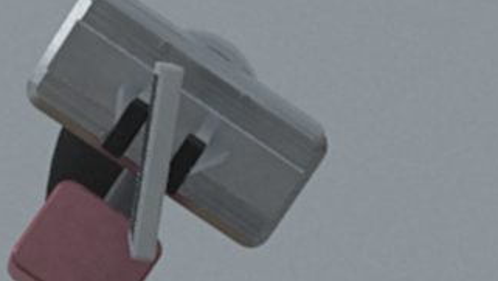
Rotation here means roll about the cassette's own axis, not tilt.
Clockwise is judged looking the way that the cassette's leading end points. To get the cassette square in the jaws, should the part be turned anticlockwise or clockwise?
anticlockwise
